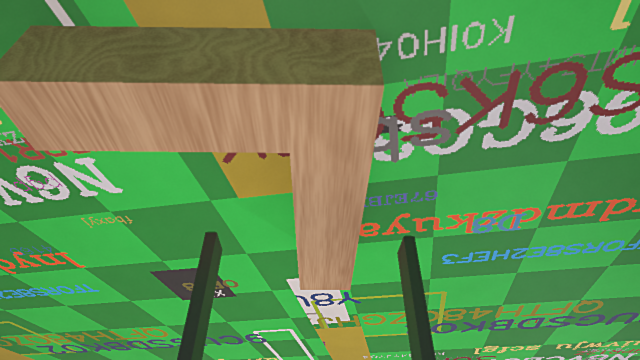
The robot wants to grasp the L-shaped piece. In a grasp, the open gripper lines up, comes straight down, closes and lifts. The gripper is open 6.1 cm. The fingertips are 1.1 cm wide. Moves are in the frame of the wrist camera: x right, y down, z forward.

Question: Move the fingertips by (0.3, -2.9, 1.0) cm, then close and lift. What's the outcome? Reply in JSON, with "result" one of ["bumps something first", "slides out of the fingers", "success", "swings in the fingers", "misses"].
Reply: {"result": "success"}
